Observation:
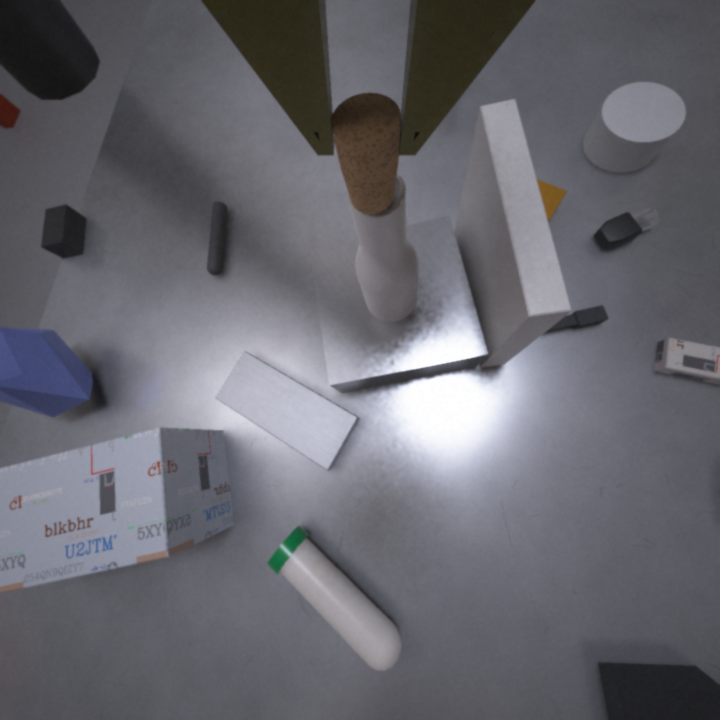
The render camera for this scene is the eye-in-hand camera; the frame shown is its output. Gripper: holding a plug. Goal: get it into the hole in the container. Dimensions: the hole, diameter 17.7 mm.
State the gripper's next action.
Tilt the plug's upper end 3.2° to the left and 2.4° toward the viewer, pivoting on its leading end. Move the plug 1.6 mm to the right and 5.8 mm away from the viewer. Then push it straight in.
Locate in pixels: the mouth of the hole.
(376, 191)
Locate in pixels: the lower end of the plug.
(372, 196)
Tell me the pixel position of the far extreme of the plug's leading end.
(369, 179)
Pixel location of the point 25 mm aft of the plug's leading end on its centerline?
(366, 125)
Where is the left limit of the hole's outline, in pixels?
(351, 196)
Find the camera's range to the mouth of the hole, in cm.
13.1 cm
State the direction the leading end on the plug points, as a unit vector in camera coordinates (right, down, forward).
[0.10, 0.28, 0.96]
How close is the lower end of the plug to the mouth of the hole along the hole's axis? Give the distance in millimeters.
4.9 mm
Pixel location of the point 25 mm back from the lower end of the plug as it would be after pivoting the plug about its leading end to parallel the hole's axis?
(361, 129)
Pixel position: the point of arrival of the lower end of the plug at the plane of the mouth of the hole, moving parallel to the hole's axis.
(373, 206)
